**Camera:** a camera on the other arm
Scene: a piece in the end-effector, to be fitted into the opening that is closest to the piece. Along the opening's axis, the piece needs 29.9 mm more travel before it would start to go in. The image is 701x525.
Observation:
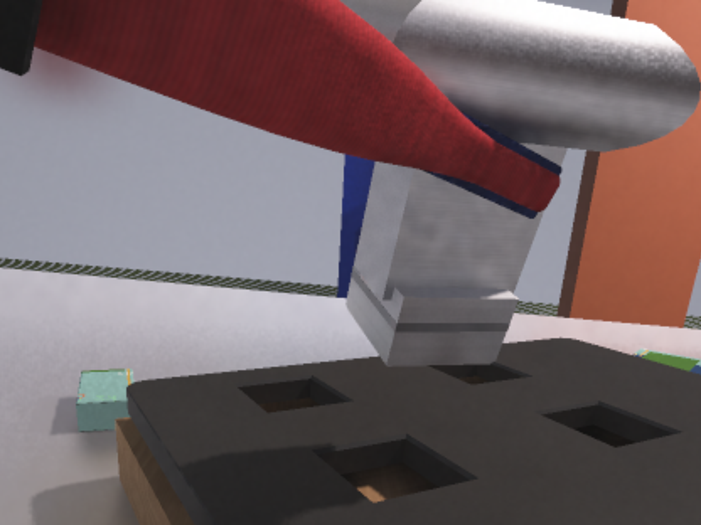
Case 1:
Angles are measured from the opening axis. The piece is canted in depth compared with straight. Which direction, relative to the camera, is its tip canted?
Away from the camera
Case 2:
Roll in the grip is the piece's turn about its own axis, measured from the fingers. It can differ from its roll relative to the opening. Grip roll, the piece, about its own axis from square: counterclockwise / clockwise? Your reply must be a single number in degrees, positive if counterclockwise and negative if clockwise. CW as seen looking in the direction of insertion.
-9
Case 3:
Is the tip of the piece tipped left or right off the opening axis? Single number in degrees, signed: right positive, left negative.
-9
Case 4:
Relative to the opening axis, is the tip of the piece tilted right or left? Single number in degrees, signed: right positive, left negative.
-9
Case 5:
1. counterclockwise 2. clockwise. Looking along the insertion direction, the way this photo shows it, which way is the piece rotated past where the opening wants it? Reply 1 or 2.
2
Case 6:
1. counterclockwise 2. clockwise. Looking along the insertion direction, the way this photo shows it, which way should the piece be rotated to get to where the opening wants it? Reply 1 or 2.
1
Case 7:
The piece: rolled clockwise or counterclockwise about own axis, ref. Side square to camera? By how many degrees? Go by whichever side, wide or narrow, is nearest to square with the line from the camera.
counterclockwise, 32°
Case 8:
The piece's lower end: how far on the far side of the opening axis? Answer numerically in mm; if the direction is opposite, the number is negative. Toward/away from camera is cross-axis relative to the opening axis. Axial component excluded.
6.6
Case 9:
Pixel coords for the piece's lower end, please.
(416, 336)
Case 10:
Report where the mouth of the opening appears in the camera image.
(391, 463)
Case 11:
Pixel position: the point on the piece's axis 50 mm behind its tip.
(483, 100)
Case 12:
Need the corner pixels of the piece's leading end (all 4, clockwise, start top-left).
(348, 310), (440, 311), (489, 364), (387, 366)
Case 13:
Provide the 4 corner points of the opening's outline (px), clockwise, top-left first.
(316, 450), (405, 435), (473, 477), (374, 499)
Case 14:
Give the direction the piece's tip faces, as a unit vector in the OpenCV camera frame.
[-0.15, 0.81, 0.56]
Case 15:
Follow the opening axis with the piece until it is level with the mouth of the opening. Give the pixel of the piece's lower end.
(404, 453)
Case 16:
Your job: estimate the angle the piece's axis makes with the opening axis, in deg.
16°
